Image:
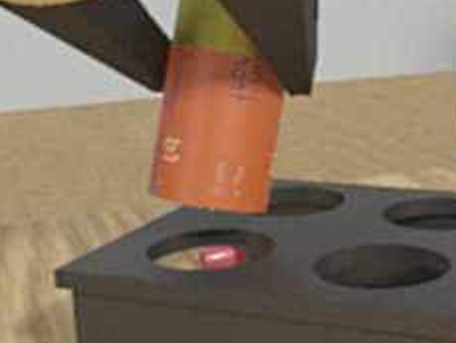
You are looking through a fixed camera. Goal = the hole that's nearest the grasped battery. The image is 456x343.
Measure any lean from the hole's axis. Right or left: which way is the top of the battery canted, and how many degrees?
Right, 13 degrees
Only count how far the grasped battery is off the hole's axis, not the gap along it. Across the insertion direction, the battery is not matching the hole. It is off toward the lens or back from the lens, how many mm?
Back from the lens, 8.6 mm.
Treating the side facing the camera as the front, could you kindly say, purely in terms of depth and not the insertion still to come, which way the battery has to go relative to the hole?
Toward the front
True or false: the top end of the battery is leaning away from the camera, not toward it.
True
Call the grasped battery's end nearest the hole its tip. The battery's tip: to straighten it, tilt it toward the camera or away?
Away, by 9°.
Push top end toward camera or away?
toward
